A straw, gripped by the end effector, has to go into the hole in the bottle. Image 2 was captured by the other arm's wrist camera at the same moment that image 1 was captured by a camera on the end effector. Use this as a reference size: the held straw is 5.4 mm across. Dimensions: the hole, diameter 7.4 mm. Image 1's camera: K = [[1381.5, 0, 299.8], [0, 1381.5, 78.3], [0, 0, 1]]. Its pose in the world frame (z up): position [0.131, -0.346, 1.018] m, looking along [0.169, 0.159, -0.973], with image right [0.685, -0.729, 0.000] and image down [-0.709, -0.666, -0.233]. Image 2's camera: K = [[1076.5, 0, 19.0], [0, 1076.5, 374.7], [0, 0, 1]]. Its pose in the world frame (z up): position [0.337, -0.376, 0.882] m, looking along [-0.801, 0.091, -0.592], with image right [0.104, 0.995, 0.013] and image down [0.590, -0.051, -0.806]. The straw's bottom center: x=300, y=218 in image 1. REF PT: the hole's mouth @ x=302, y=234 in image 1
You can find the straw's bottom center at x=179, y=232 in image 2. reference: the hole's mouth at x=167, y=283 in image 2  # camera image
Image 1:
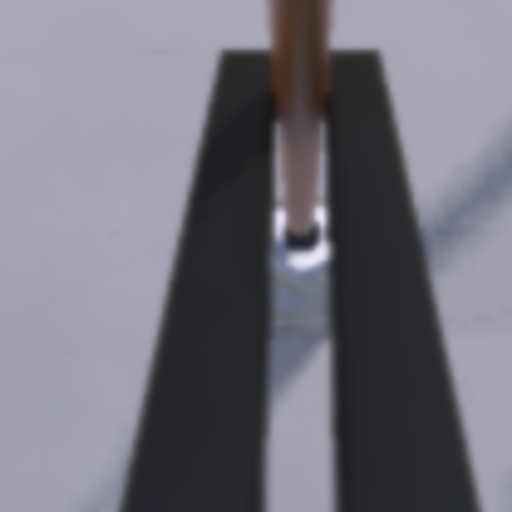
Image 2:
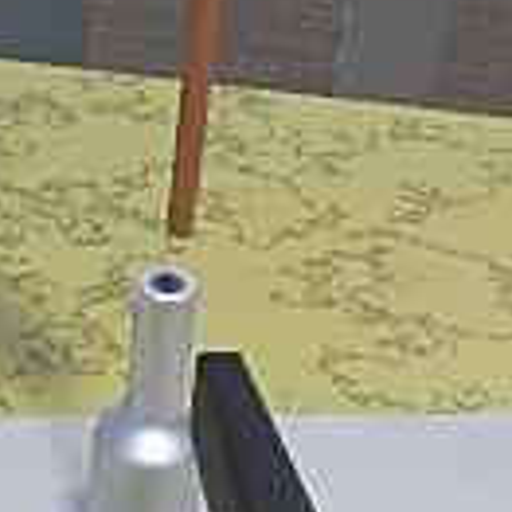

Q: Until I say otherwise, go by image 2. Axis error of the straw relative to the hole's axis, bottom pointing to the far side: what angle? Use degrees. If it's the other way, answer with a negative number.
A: 0.0
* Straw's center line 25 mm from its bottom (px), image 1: x=300, y=197
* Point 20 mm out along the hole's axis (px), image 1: x=302, y=219
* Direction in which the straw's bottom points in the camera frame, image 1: [0.00, 0.23, 0.97]
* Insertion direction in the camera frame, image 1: [0.00, 0.23, 0.97]
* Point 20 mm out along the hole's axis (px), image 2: x=177, y=194
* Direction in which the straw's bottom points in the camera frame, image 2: [-0.01, 0.81, 0.59]
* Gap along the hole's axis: 12.1 mm
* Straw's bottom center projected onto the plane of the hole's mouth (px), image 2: x=173, y=284
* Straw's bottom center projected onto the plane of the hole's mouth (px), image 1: x=300, y=227
